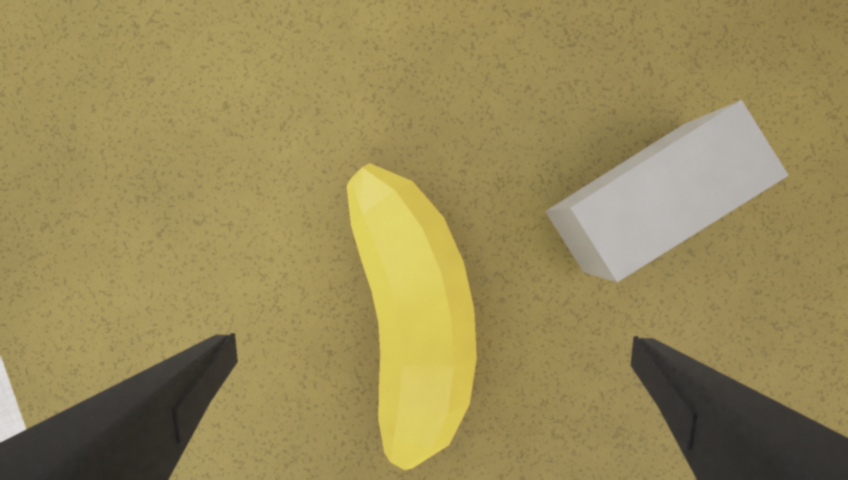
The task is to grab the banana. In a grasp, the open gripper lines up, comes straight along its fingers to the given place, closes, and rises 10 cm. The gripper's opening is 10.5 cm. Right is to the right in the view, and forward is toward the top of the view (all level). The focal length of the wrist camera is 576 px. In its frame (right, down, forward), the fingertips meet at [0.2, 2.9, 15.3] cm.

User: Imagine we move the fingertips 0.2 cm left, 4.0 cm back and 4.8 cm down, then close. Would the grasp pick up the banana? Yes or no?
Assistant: Yes

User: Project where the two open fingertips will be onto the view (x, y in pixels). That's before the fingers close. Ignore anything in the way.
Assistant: [279, 430] and [578, 433]

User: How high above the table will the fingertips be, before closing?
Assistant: 0.4 cm

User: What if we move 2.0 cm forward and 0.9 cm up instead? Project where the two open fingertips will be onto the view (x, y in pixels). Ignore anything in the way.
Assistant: [224, 275] and [644, 277]

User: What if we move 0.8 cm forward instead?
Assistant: [235, 316] and [630, 319]

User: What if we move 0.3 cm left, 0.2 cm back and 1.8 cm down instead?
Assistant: [247, 341] and [600, 344]

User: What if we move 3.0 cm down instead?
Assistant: [269, 327] and [598, 330]

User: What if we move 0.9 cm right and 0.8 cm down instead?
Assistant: [280, 341] and [654, 344]

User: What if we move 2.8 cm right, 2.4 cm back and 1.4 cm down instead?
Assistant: [349, 417] and [711, 421]
